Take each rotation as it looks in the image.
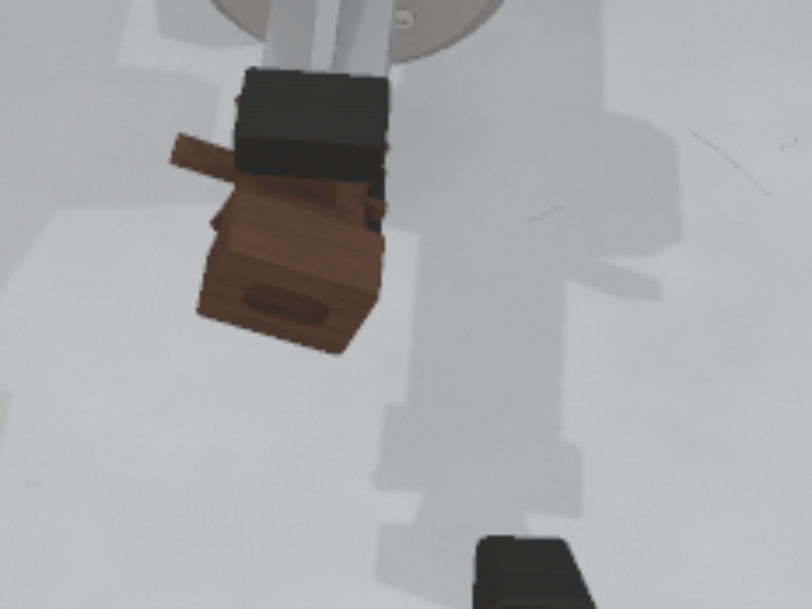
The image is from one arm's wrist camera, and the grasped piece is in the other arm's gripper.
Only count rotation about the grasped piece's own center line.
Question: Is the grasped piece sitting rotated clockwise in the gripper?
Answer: yes
